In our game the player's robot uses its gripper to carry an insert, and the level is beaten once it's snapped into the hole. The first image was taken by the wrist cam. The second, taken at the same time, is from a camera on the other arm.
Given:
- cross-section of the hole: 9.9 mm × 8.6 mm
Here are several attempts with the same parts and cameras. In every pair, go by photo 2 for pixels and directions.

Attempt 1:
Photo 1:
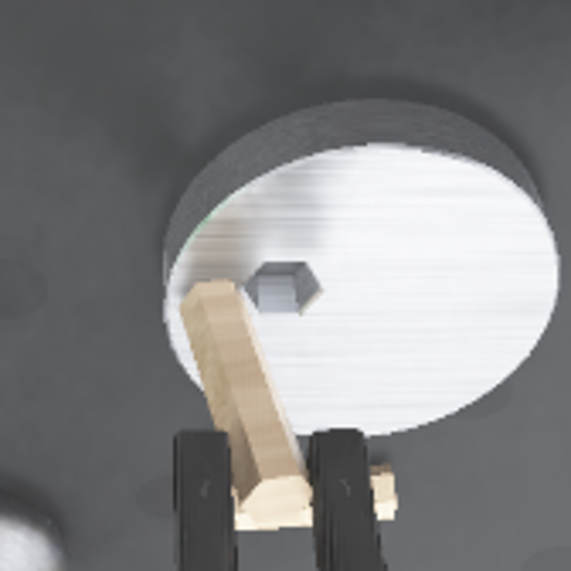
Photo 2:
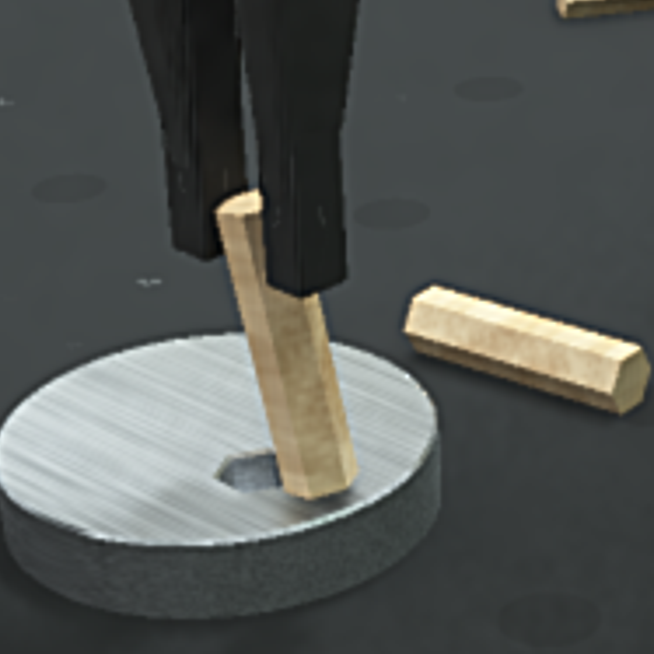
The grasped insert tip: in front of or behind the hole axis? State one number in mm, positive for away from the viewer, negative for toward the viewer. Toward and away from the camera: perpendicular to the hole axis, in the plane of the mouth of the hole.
-6
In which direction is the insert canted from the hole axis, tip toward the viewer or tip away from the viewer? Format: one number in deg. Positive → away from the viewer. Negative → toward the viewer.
-6
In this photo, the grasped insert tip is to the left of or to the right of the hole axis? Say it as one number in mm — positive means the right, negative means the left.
7
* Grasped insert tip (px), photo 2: (322, 482)

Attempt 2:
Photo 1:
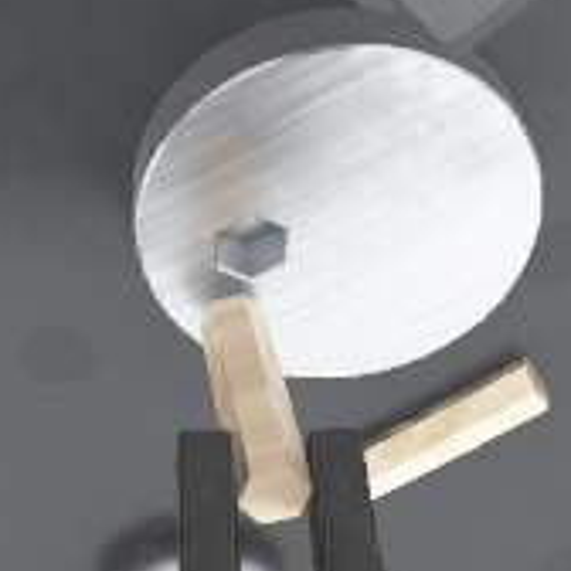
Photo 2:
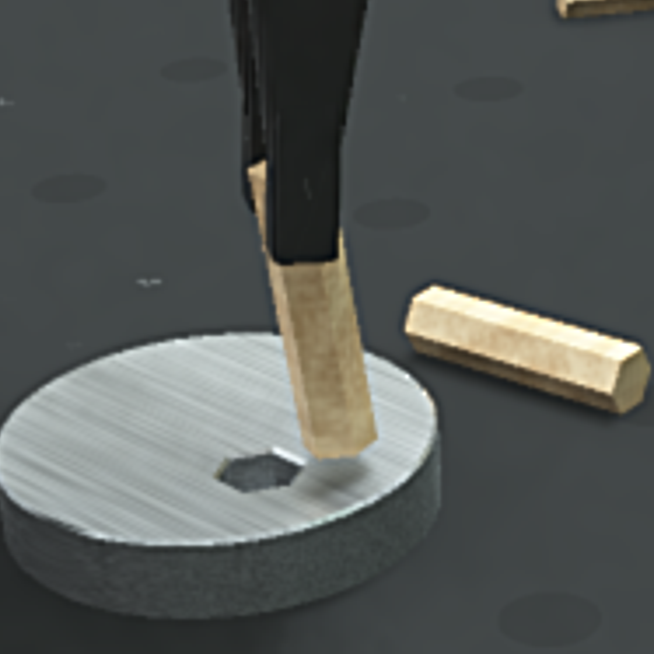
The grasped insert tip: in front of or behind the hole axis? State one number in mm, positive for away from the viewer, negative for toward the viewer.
-1
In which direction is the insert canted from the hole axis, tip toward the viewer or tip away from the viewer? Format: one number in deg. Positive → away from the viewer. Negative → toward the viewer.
-3
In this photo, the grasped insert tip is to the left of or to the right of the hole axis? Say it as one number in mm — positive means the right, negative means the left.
9
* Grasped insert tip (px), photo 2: (340, 442)
